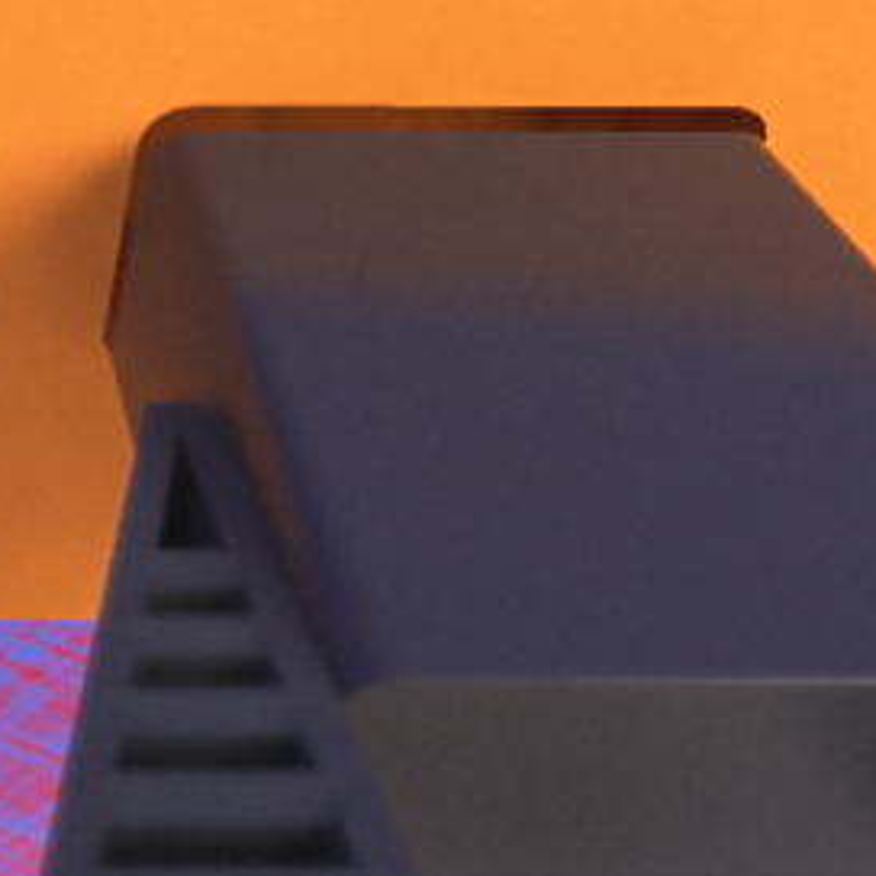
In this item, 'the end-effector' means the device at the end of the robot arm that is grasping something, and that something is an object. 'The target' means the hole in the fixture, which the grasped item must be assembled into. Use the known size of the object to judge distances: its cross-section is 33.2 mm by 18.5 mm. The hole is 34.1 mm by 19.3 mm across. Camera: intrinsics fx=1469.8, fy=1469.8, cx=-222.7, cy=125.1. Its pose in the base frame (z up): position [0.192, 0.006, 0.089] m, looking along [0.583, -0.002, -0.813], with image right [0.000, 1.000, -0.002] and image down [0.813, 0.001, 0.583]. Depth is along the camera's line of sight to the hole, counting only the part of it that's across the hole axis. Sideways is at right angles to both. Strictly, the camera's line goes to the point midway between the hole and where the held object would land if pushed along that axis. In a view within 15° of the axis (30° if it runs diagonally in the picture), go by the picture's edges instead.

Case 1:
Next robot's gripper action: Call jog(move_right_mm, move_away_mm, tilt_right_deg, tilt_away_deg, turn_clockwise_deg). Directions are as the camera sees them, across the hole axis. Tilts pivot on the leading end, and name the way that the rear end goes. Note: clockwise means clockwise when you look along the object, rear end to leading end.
jog(0.3, -0.1, 0, 0, 0)
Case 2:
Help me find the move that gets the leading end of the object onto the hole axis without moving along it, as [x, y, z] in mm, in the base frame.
[-0.3, 0.2, 0.0]
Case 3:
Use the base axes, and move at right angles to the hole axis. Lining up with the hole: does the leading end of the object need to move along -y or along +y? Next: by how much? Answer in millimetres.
0.2 mm +y
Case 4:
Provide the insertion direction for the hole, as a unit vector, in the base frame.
[0.00, 0.00, -1.00]
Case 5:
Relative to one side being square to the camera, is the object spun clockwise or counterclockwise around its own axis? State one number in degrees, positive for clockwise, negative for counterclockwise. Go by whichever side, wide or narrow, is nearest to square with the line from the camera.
34
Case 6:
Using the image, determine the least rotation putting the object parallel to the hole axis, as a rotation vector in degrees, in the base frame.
[0, 0, 0]
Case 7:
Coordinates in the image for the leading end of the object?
(421, 264)
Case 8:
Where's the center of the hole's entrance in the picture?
(417, 244)
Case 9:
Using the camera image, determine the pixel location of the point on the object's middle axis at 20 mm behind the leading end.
(577, 554)
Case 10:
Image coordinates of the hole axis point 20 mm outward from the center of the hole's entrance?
(569, 525)
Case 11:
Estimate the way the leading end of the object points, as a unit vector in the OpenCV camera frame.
[0.00, -0.58, 0.81]
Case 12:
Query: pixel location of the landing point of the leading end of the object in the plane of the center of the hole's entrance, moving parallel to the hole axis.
(412, 247)
